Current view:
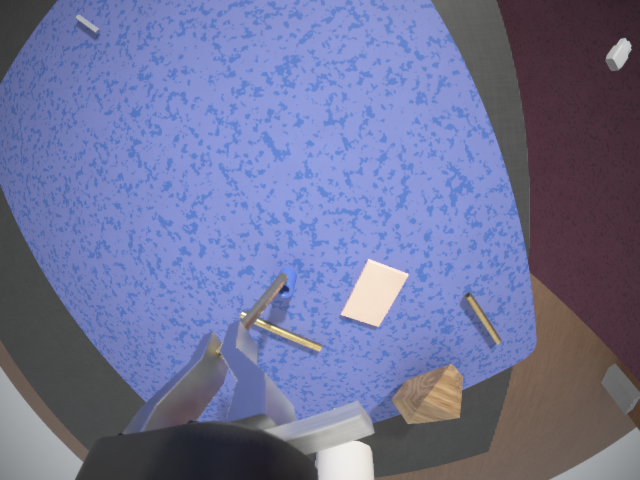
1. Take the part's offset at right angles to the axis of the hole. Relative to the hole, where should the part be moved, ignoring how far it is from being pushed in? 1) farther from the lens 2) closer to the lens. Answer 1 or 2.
1
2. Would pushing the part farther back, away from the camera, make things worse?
No
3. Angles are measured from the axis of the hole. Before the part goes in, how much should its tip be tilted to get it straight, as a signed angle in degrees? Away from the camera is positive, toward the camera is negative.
+14°
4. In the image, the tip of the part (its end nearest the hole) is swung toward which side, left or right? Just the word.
right
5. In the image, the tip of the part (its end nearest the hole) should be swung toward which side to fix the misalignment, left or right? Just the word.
left
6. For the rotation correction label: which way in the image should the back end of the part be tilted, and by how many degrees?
Right, 15°
